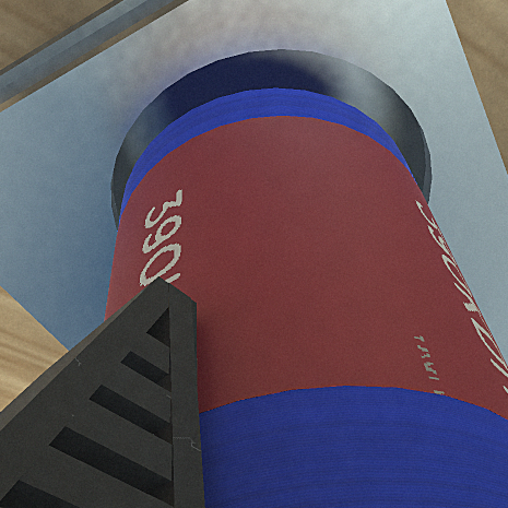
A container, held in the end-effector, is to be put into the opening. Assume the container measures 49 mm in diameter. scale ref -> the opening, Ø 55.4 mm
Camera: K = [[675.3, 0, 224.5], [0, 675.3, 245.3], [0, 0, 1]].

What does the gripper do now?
It's lined up and straight, so slide it straight in.
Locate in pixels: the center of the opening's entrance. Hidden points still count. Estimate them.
(271, 203)
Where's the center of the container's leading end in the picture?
(266, 217)
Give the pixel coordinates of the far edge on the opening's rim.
(288, 316)
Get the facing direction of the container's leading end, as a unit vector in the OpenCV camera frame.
[-0.04, -0.61, 0.79]
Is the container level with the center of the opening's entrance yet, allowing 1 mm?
no
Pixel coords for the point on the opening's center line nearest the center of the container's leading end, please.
(273, 214)
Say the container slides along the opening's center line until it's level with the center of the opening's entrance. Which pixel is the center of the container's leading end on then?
(265, 206)
